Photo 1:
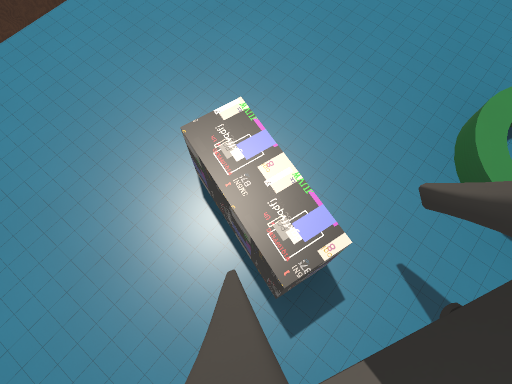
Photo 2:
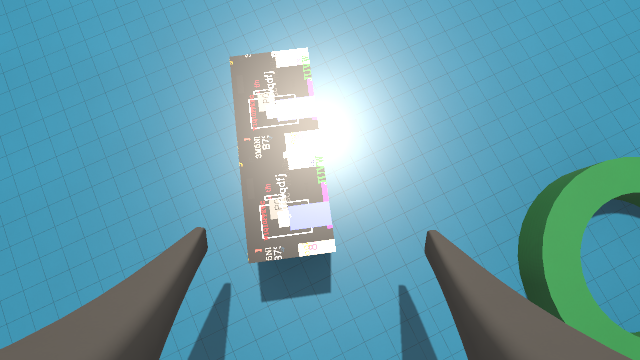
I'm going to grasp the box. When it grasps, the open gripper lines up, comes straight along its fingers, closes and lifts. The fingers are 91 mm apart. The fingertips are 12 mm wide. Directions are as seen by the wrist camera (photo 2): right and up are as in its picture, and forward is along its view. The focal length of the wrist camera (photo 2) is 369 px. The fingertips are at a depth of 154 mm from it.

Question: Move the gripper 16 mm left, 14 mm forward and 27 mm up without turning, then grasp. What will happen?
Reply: It's held firmly, and lifts cleanly.

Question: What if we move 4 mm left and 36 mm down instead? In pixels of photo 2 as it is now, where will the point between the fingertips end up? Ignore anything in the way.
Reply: (306, 326)

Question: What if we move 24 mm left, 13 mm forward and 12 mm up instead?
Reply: (263, 208)

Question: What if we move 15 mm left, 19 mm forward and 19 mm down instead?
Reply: (285, 272)

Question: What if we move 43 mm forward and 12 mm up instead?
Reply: (317, 204)

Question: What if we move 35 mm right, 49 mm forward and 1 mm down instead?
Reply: (380, 226)

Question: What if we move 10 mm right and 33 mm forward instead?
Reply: (336, 229)
